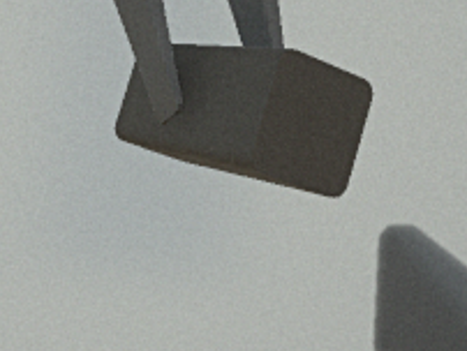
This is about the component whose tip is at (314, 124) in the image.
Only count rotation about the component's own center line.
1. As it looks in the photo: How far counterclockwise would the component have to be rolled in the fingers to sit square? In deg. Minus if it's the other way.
+14.9
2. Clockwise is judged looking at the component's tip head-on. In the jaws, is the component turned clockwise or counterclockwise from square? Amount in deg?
Clockwise, 14.9°
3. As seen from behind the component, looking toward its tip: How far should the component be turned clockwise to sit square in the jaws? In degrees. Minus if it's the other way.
+14.9
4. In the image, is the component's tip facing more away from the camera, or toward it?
Toward
